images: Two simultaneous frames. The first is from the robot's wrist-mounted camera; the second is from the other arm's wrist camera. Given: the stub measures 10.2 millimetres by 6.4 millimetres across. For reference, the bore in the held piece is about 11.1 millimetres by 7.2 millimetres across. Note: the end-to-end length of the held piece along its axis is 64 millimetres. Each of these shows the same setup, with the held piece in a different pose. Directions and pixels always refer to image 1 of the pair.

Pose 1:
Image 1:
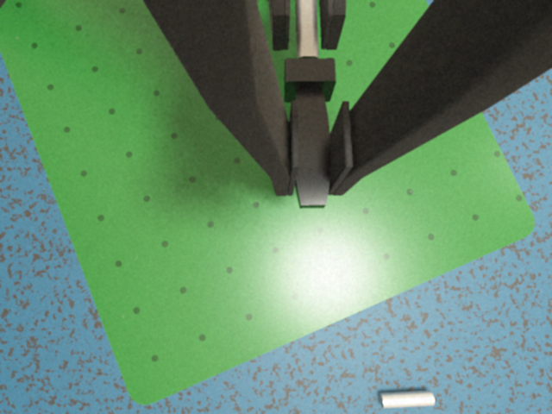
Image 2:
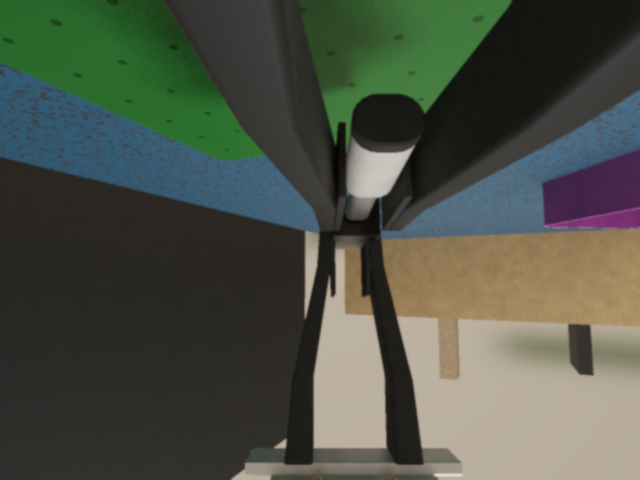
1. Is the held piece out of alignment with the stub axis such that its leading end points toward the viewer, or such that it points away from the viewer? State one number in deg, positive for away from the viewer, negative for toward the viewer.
0

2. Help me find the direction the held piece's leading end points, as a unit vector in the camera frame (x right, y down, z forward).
[-0.01, -0.98, 0.19]

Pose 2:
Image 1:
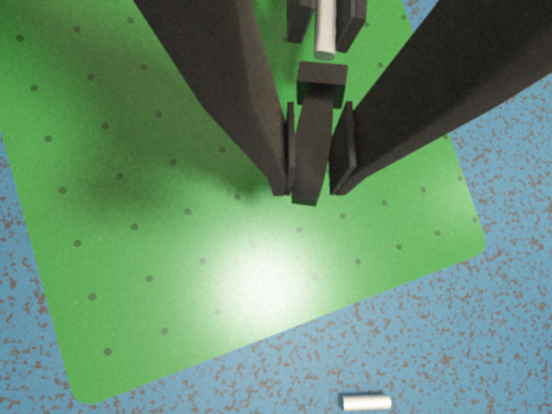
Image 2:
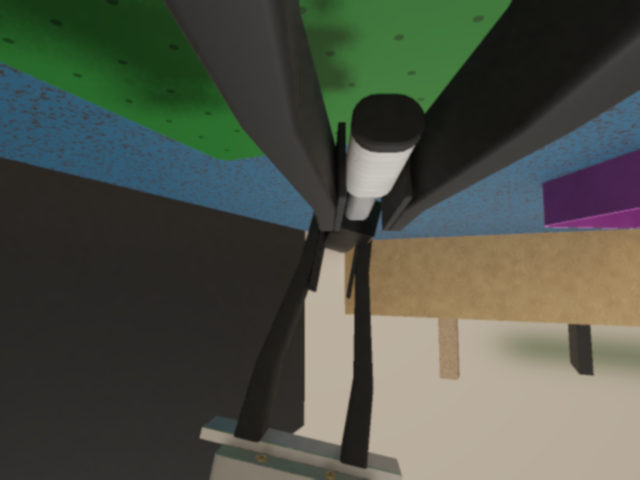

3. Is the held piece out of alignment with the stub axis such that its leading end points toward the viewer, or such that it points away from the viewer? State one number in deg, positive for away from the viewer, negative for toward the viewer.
4

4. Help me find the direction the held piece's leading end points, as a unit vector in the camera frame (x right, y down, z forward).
[0.17, -0.94, 0.30]
